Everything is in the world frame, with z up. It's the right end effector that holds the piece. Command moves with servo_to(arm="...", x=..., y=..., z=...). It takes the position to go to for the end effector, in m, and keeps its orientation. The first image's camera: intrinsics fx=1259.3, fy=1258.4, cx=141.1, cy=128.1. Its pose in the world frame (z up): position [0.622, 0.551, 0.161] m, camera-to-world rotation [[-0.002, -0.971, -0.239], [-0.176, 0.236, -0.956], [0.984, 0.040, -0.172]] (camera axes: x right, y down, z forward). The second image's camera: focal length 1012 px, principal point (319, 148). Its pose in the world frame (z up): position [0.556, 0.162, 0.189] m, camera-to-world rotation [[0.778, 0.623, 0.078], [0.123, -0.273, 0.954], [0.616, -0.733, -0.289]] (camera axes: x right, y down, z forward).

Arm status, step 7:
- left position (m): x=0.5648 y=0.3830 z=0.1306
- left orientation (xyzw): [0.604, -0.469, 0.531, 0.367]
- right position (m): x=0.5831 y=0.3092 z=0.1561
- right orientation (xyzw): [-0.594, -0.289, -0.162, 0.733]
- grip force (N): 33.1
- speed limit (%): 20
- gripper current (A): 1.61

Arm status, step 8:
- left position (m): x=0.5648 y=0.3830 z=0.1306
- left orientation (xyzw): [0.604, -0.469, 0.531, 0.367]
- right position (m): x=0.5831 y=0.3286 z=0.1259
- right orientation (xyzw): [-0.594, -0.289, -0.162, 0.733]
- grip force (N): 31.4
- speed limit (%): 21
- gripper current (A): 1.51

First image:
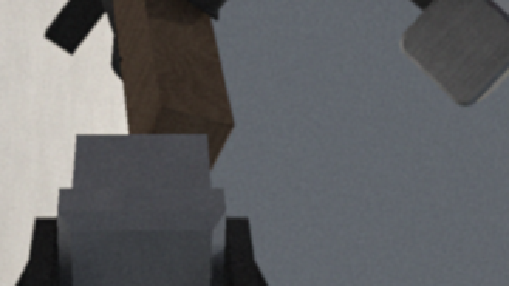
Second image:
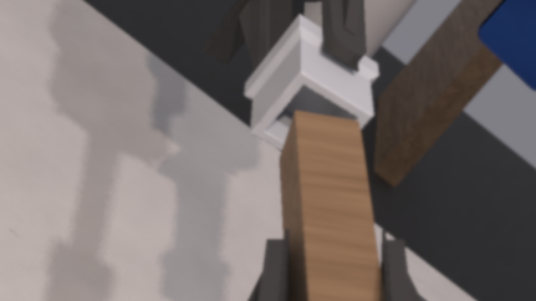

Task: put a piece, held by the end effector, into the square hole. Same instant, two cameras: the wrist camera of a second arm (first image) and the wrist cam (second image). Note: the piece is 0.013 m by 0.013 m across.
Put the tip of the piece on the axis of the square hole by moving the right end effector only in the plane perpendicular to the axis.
servo_to(arm="right", x=0.5863, y=0.3308, z=0.1194)
